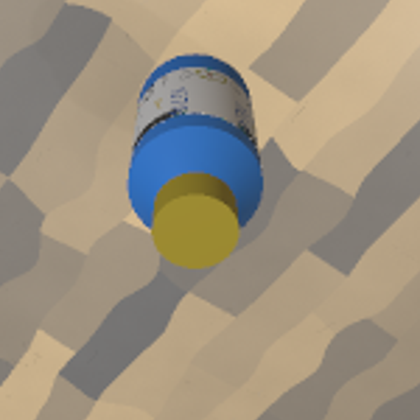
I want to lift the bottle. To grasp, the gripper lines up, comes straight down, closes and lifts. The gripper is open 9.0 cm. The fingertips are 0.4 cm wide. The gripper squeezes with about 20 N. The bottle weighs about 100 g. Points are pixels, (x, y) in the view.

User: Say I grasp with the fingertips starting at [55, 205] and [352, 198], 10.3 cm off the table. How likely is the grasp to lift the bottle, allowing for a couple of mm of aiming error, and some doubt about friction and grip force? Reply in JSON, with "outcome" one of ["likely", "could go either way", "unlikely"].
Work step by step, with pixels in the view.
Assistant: Way in: clear.
Between the pads: nothing. They close 0.6 cm short of it.
Answer: {"outcome": "unlikely"}
